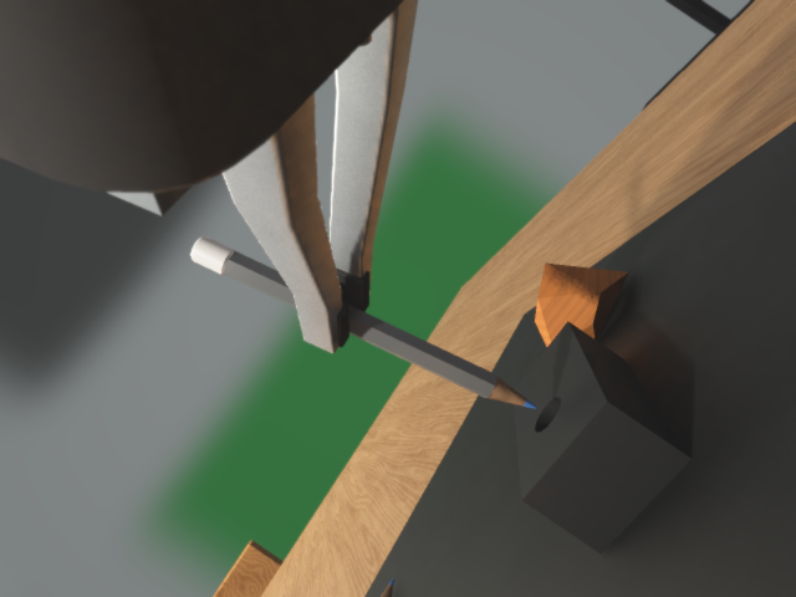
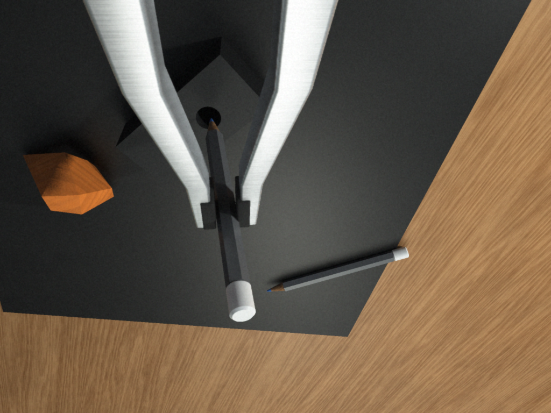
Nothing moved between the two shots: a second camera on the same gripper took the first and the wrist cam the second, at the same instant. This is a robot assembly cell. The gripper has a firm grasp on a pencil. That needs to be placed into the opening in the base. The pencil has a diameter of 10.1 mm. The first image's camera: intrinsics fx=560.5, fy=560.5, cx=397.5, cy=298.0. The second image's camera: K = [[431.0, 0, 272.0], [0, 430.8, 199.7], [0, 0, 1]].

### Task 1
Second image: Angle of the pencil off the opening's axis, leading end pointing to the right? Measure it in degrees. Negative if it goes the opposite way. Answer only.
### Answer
-8

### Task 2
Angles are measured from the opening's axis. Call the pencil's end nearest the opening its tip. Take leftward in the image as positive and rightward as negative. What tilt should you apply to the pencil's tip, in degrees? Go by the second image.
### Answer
-8°

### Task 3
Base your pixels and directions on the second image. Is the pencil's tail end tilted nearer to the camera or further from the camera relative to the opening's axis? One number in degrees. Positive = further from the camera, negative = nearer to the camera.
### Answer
3

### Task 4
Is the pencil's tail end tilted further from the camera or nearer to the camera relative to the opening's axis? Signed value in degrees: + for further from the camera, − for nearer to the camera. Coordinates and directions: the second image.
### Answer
3

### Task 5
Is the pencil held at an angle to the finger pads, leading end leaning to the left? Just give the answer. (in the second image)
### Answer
yes

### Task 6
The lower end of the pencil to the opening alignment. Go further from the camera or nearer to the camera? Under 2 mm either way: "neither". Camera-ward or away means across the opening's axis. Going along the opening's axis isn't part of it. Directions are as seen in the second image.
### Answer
further

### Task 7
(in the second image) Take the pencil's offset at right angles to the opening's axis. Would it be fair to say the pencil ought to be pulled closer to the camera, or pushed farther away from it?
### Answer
pushed
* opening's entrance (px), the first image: (547, 414)
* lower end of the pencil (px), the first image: (535, 407)
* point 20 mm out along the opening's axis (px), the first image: (502, 383)
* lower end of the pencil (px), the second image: (211, 119)
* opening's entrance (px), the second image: (208, 118)
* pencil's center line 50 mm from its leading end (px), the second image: (219, 172)
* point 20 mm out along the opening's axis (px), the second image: (206, 134)
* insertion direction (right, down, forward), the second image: [-0.06, -0.63, 0.77]
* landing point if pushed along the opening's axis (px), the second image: (211, 114)
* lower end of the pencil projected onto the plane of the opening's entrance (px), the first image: (549, 417)
